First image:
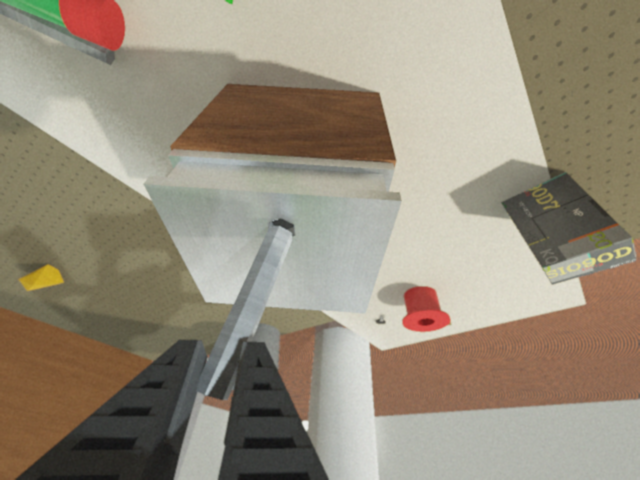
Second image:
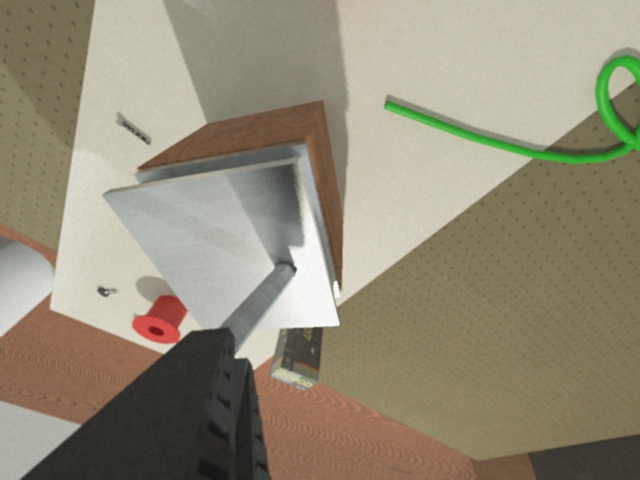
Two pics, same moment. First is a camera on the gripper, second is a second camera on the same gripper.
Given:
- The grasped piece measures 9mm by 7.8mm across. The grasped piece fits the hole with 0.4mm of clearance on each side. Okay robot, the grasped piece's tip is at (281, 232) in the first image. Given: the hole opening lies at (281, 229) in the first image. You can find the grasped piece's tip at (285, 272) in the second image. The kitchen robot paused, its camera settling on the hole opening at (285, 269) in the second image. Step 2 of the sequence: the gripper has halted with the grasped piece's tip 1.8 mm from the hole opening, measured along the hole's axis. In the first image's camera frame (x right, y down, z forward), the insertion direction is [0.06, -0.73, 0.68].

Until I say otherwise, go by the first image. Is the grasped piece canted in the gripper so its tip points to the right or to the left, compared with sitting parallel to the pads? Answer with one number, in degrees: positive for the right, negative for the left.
16
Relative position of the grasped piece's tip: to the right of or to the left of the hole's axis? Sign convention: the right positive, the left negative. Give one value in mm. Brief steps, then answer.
Tip at (281, 232), hole at (281, 229)
Gap along the axis ≈ 1.8 mm
Pushed straight in, it lands at (282, 229)
Its miss has a component of 0.2 px to the right
Scale that way ≈ 2.92 px/mm
Offset = 0.2 / 2.92 = 0.1 mm
Final answer: 0.1
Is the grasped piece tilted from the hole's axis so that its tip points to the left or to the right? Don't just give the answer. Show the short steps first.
Tip at (281, 232)
50 mm back along its center line: (211, 395)
If it were straight, that would be at (243, 398)
The difference has a component of 34.8 px to the left
At about 4.39 px/mm, that's 34.8 / 4.39 = 7.9 mm
Its back end leans asin(7.9 / 50) = 9° that way, so its tip points to the right
Final answer: Right
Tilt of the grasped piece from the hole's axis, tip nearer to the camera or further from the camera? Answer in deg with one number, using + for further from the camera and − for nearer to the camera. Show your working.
If it were straight, the grasped piece would be seen about 47° from end-on
It's seen about 63° from end-on
Its back end leans 63 - 47 = 16° further from the camera, so its tip points nearer to the camera
Final answer: -16
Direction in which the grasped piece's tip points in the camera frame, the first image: [0.28, -0.83, 0.48]
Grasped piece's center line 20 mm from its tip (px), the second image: (257, 305)
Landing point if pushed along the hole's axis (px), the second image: (286, 269)
